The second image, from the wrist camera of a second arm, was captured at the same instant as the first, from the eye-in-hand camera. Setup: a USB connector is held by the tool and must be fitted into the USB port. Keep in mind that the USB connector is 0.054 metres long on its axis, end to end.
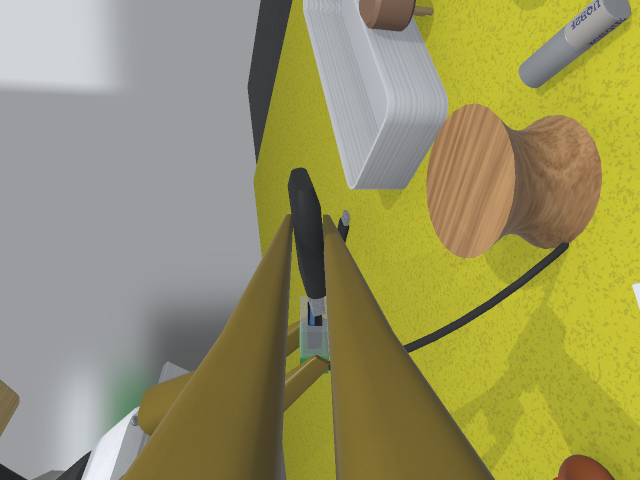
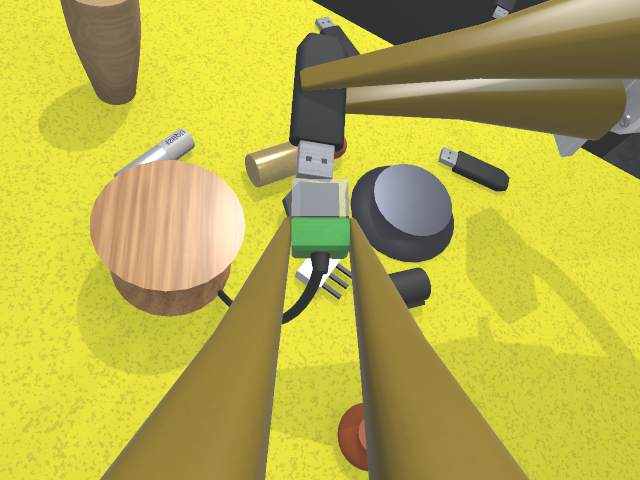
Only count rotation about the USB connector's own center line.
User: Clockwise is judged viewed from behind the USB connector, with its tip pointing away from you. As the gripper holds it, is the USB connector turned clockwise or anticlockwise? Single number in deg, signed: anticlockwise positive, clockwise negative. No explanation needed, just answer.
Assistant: 13
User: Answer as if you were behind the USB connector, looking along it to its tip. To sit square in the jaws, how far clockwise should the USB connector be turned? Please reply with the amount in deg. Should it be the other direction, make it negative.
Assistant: 13
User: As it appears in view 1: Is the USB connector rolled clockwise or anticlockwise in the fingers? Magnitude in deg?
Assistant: anticlockwise, 13°
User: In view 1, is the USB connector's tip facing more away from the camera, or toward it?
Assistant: away
